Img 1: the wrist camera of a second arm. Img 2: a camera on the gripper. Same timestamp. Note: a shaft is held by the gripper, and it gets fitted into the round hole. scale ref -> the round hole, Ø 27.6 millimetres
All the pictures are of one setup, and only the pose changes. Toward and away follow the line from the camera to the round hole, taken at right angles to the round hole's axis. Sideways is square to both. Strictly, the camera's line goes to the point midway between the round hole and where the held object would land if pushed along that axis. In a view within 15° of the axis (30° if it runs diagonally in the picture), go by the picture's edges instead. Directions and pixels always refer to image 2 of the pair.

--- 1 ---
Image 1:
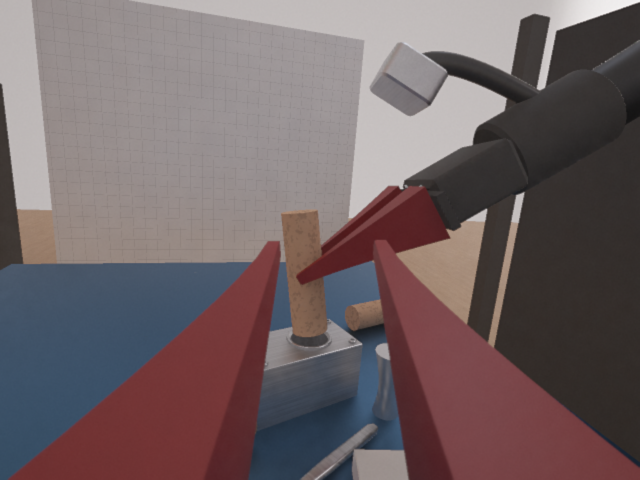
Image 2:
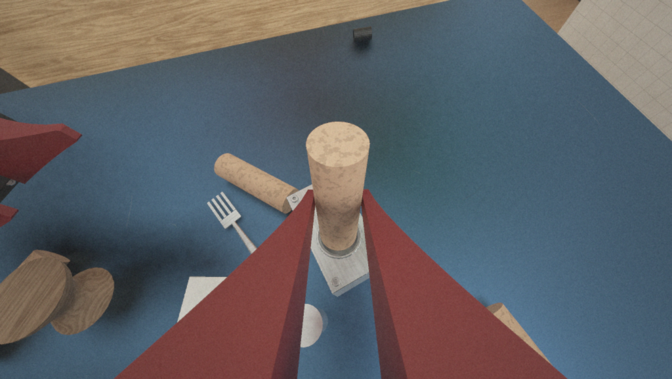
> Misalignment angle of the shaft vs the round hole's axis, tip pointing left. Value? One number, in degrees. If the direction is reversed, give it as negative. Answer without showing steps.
6.2

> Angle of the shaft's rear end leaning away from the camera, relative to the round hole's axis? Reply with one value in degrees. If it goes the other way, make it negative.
7.1
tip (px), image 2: (338, 232)
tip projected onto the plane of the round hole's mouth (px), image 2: (338, 234)
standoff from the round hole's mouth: 5 mm

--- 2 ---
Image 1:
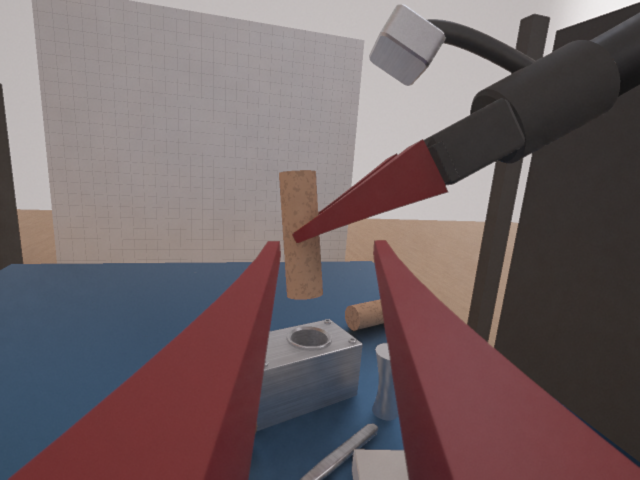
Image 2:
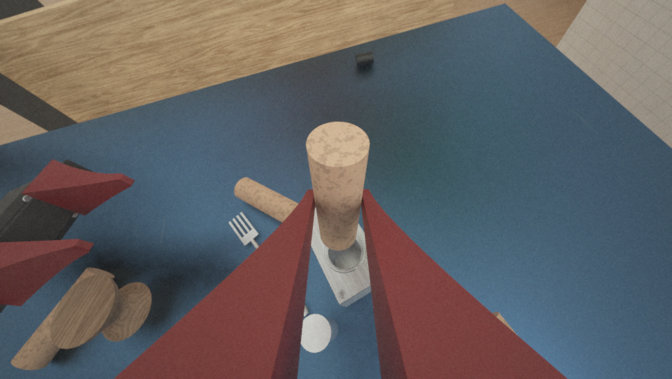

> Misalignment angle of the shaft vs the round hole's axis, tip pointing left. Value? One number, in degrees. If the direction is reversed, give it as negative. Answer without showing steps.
10.5

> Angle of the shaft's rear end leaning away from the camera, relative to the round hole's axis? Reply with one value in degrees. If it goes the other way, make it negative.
2.6
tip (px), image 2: (338, 232)
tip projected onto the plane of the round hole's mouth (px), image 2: (344, 244)
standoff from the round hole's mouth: 32 mm

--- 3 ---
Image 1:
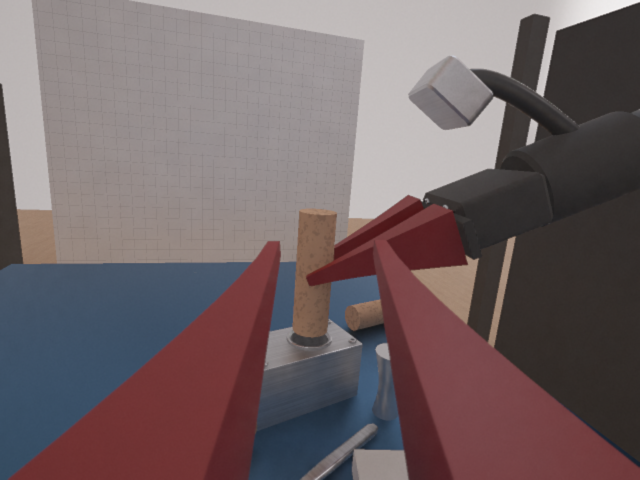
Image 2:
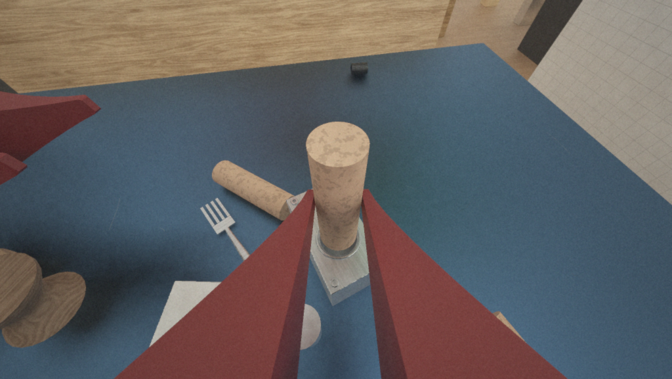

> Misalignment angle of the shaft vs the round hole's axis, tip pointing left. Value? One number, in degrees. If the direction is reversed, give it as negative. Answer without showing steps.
0.0

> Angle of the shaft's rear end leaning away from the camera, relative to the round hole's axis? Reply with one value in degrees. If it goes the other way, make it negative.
0.0
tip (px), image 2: (338, 232)
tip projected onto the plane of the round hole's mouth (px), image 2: (338, 236)
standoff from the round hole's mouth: 6 mm
